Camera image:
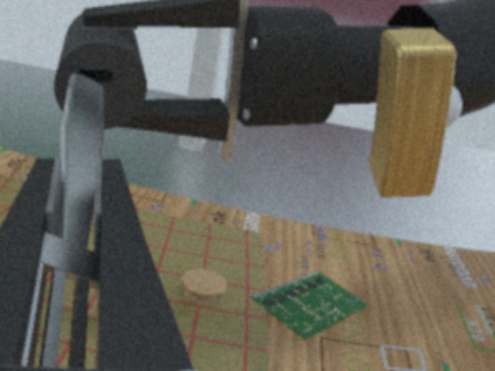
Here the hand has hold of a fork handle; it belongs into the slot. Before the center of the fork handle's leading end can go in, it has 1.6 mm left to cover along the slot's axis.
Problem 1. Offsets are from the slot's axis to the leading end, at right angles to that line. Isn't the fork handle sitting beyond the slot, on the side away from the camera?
Yes
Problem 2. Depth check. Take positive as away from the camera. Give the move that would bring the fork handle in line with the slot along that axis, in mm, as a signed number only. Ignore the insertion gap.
-2
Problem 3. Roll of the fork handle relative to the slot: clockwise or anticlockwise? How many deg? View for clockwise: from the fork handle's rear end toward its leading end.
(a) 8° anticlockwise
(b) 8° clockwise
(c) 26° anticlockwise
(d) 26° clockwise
d
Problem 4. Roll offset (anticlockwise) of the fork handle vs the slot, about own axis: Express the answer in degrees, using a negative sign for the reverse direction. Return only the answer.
-26
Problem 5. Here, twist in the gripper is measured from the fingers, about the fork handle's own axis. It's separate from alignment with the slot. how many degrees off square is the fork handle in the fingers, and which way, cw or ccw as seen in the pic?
26° cw
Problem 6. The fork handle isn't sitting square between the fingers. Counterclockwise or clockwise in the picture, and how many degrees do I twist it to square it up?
Counterclockwise, 26°
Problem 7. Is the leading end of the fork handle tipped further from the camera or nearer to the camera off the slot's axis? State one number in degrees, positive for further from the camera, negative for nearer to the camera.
0
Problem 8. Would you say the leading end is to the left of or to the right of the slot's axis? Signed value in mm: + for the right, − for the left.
-3
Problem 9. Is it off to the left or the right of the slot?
left
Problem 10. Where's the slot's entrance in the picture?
(94, 76)
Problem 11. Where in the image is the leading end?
(86, 81)
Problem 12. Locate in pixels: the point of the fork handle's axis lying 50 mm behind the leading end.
(82, 135)
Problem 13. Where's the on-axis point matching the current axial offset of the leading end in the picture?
(94, 77)
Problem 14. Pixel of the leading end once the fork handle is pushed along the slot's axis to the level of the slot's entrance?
(86, 79)
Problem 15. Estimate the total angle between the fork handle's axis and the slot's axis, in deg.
0°
